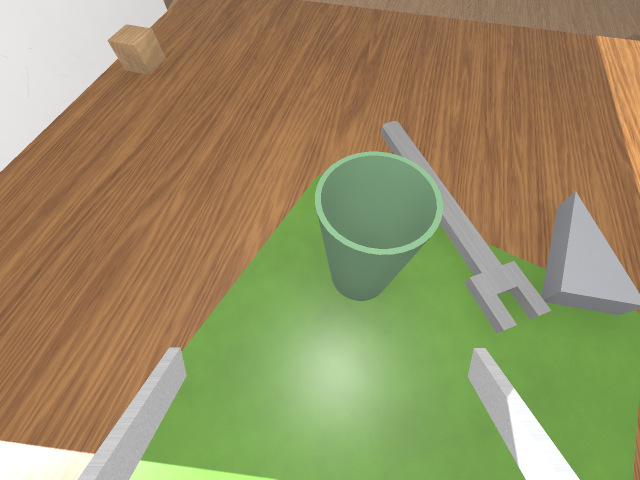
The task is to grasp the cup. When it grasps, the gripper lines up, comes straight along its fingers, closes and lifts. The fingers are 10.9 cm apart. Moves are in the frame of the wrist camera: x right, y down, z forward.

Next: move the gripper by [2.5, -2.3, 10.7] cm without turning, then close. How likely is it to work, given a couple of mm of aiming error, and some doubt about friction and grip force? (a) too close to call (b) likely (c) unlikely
a

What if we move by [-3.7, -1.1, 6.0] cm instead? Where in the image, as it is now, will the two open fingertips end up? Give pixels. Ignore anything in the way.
[167, 299] and [354, 299]

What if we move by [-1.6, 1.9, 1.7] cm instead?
[166, 387] and [414, 388]

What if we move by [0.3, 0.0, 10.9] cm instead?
[254, 302] and [401, 301]

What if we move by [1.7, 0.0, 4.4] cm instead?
[253, 327] and [460, 327]

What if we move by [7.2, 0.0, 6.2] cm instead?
[352, 318] and [539, 318]

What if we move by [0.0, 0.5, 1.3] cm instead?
[198, 359] and [453, 359]

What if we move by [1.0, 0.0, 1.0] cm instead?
[218, 350] and [481, 351]

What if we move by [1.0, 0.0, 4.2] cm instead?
[239, 328] and [447, 328]
